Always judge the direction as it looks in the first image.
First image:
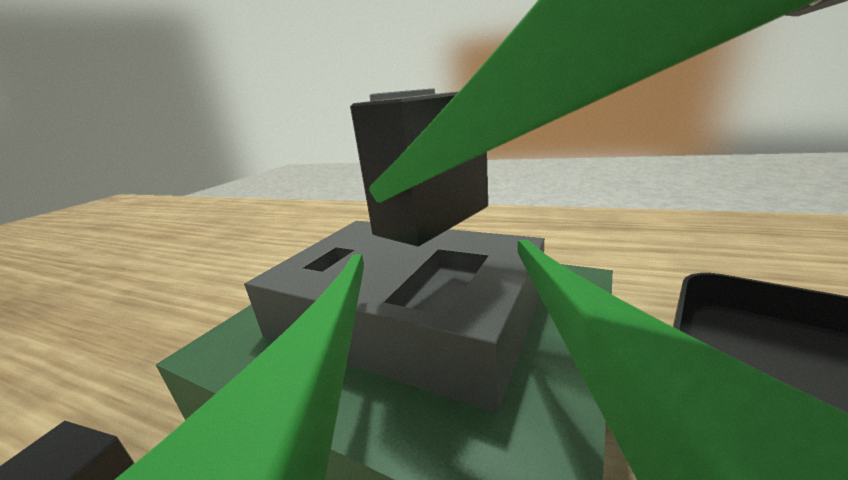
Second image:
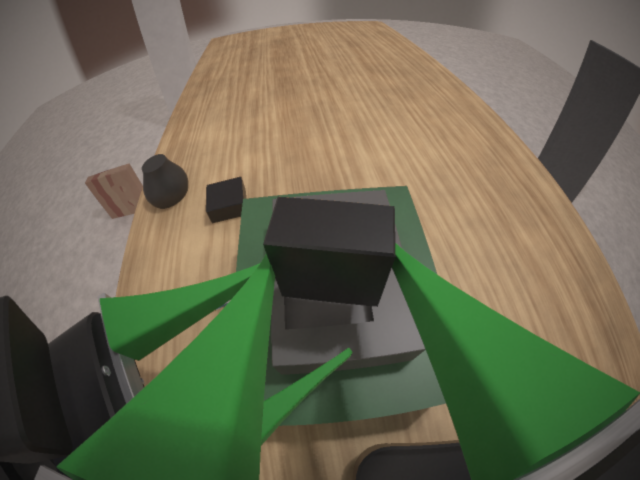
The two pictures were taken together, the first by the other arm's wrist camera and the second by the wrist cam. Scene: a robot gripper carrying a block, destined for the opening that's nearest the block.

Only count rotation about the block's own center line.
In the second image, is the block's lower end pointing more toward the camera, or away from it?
Away
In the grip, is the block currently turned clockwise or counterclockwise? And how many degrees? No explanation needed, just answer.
Clockwise, 13°
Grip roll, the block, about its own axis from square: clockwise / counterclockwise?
Clockwise
